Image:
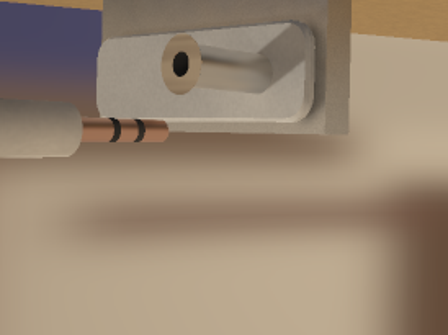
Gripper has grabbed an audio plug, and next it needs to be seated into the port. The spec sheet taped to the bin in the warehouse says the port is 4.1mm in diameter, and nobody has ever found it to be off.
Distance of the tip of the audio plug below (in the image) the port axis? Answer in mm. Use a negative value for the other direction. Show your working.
Tip at (164, 131), port at (181, 64)
Gap along the axis ≈ 2.6 mm
Pushed straight in, it lands at (179, 131)
Its miss has a component of 67.2 px toward the bottom of the picture
Scale that way ≈ 6.24 px/mm
Offset = 67.2 / 6.24 = 10.8 mm
Answer: +10.8

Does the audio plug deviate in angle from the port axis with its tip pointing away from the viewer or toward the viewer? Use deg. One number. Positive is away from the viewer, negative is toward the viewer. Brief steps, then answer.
Tip at (164, 131)
10 mm back along its center line: (97, 129)
If it were straight, that would be at (96, 129)
The difference has a component of 0.7 px toward the viewer
At about 4.18 px/mm, that's 0.7 / 4.18 = 0.2 mm
Its rear end leans asin(0.2 / 10) = 1° that way, so its tip points away from the viewer
Answer: +1

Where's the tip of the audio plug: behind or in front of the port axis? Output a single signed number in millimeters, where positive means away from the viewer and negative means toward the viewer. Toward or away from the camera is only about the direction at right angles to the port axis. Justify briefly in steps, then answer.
Tip at (164, 131), port at (181, 64)
Gap along the axis ≈ 2.6 mm
Pushed straight in, it lands at (179, 131)
Its miss has a component of 3.4 px toward the viewer
Scale that way ≈ 4.06 px/mm
Offset = 3.4 / 4.06 = 0.8 mm
Answer: -0.8
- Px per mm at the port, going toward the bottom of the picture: 6.2
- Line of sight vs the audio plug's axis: 56°
